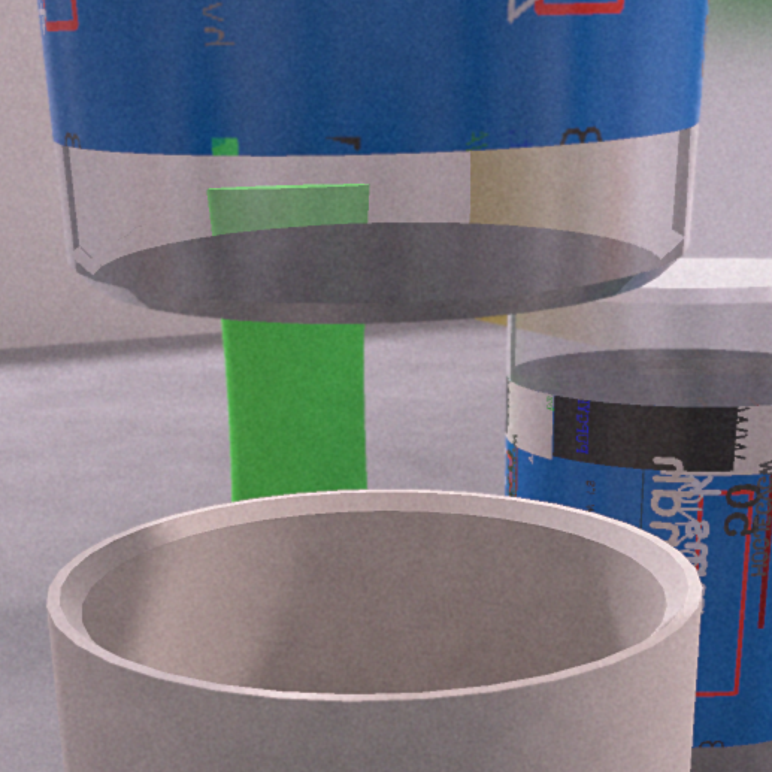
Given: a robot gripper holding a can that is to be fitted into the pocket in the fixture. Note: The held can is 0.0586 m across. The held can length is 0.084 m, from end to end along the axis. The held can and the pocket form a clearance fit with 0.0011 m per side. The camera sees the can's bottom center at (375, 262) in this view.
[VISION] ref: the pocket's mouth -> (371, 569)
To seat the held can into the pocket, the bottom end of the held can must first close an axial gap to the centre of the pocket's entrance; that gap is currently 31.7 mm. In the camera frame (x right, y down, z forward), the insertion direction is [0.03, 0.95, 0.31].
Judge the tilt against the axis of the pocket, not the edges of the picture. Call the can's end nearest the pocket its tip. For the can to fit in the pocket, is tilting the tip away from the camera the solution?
No
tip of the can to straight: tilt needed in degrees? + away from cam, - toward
-5.3°
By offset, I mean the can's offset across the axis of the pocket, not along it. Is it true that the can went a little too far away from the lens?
No
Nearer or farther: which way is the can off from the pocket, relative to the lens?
Nearer
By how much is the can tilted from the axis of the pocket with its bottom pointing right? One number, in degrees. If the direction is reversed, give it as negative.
0.0
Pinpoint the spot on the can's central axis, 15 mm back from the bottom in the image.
(372, 98)
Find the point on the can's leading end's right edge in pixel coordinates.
(657, 255)
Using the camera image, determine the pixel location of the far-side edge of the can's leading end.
(374, 222)
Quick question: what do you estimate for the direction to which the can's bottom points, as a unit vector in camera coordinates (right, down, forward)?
[0.03, 0.92, 0.39]
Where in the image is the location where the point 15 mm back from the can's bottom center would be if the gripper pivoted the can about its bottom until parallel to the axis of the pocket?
(372, 98)
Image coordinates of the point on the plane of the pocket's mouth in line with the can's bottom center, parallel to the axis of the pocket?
(380, 571)
